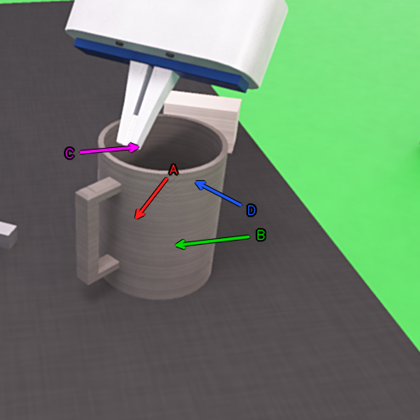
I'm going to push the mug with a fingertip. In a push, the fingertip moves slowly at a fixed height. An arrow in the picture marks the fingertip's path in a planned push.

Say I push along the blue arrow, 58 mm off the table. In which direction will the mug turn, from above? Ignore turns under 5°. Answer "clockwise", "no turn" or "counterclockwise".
counterclockwise
